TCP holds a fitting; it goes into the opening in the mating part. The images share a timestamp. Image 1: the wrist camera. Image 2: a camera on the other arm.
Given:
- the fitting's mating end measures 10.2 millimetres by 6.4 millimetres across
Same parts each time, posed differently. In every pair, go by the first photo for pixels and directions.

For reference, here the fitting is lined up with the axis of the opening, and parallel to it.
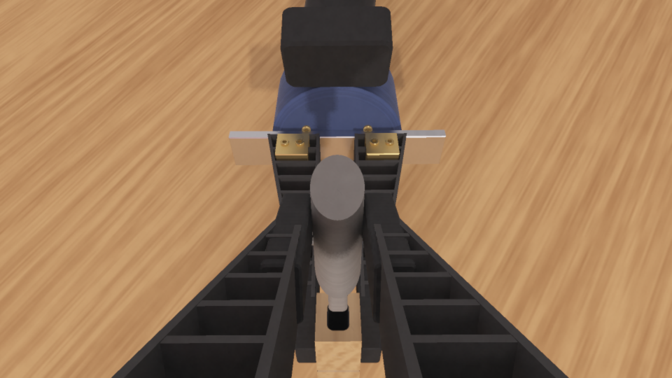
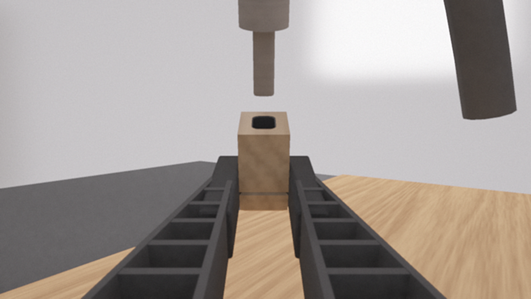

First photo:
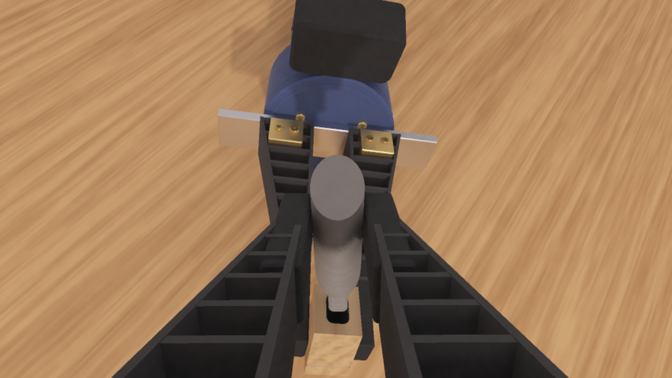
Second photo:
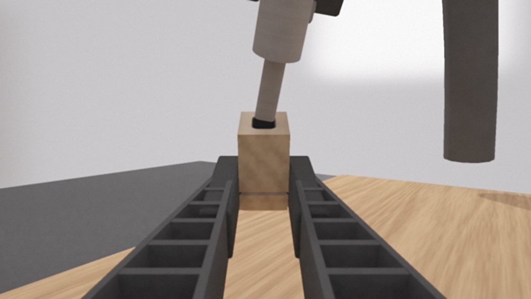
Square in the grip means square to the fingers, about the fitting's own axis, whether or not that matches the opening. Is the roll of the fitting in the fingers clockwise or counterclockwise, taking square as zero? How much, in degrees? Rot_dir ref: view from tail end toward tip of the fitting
0°
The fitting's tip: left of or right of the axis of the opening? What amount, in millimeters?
Left, 1 mm
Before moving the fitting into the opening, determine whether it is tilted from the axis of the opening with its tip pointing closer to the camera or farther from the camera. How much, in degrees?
Farther, 3°
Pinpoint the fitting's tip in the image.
[338, 299]

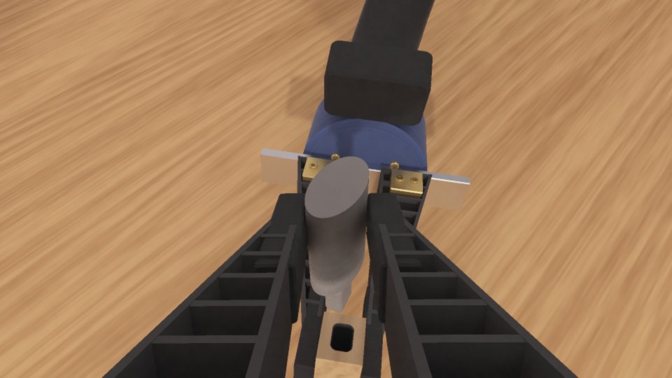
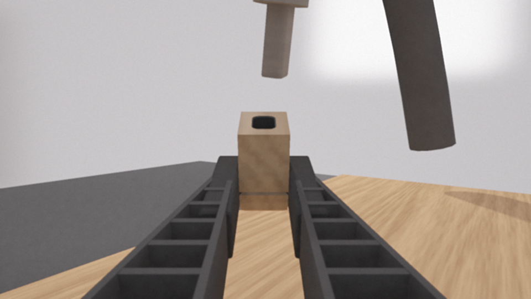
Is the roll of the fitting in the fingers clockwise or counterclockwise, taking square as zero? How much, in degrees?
Clockwise, 25°
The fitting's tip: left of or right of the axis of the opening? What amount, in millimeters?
Left, 3 mm
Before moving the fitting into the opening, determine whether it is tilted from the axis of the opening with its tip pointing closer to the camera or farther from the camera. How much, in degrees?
Farther, 6°
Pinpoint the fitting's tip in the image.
[338, 299]

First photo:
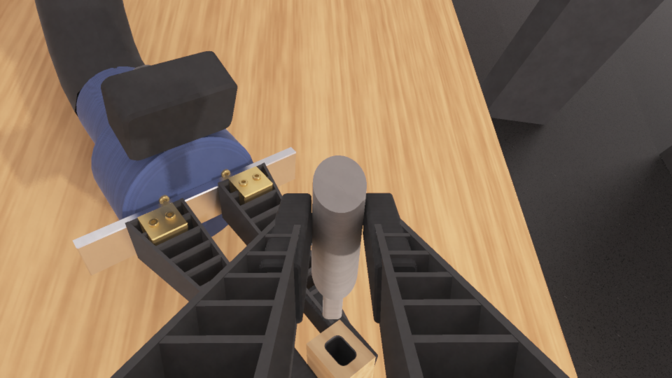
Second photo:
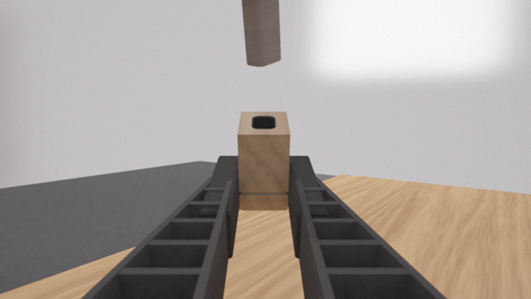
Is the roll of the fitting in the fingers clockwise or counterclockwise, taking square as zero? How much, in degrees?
0°
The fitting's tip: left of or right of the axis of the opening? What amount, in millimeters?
Left, 3 mm
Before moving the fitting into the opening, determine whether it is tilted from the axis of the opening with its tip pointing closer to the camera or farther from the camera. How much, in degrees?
Closer, 3°
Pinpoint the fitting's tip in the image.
[332, 307]
